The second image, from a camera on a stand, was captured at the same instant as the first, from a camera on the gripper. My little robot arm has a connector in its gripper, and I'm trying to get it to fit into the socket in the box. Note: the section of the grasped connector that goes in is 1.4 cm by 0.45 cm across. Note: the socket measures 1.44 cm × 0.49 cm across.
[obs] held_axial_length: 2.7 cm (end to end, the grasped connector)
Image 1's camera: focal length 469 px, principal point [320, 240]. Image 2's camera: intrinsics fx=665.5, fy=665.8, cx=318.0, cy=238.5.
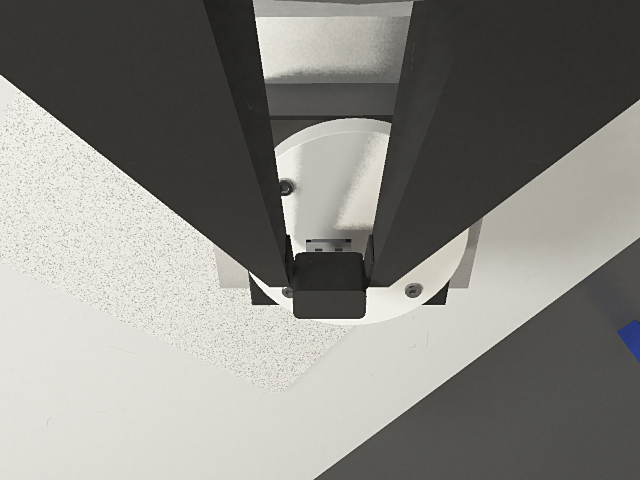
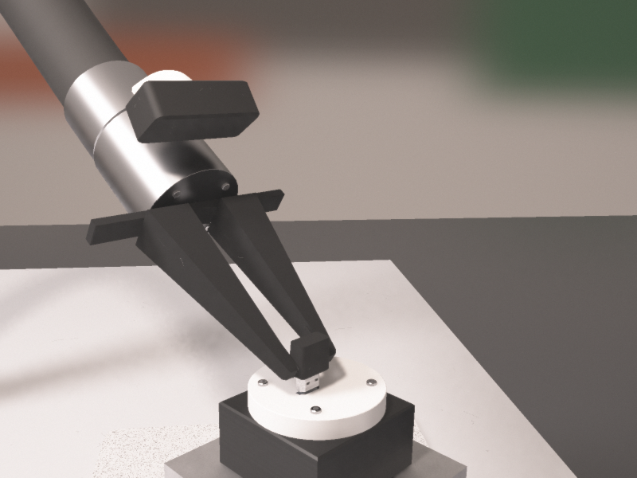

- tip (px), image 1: [328, 248]
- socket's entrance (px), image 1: [328, 245]
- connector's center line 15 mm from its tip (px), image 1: [329, 277]
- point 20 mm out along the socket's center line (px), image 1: [329, 285]
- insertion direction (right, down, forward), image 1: [0.01, -0.55, 0.84]
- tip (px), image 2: [308, 387]
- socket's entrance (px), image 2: [308, 389]
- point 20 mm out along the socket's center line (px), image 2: [309, 354]
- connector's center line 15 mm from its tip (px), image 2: [309, 361]
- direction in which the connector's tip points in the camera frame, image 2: [-0.02, 0.96, 0.26]
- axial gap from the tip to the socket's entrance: 1.3 mm
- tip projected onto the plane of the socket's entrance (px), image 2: [308, 389]
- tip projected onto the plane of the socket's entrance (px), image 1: [328, 245]
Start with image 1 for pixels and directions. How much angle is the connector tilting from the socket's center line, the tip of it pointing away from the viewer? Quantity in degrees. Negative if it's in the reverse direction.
-1
